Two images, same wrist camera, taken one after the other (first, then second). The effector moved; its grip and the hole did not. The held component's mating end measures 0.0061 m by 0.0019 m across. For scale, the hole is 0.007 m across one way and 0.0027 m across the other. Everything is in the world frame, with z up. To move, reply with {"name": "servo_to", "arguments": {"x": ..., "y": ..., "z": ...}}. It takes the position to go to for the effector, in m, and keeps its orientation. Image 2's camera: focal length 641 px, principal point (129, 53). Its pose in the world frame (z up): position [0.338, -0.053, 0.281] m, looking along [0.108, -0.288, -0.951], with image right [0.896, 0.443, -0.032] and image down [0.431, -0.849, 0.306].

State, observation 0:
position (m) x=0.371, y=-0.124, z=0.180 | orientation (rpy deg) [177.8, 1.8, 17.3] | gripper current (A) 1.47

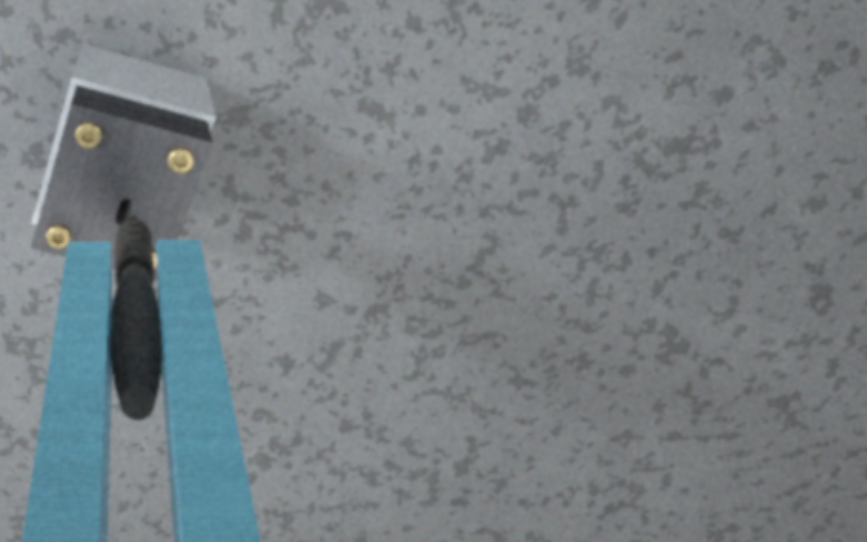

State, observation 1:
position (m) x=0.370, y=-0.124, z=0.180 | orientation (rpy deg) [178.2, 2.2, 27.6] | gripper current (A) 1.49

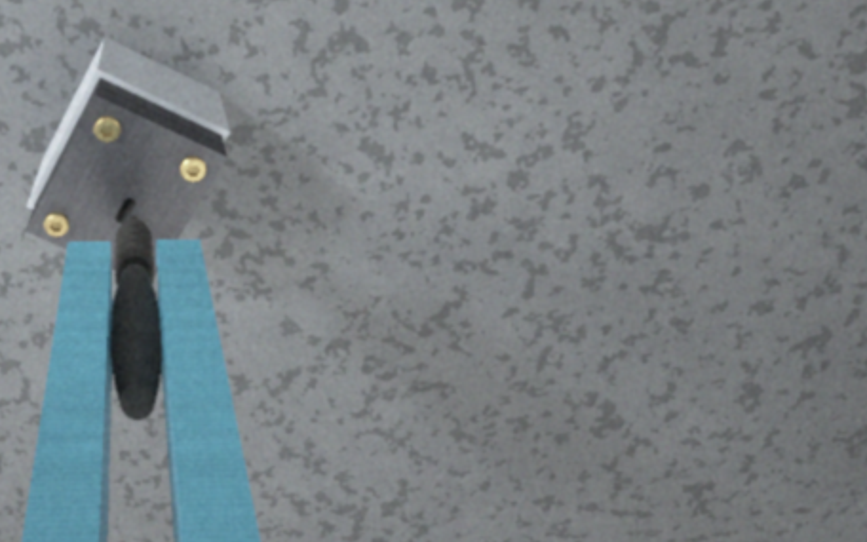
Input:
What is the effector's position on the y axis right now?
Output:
-0.124
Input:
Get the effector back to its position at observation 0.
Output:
{"name": "servo_to", "arguments": {"x": 0.371, "y": -0.124, "z": 0.180}}
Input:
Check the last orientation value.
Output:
[178.2, 2.2, 27.6]
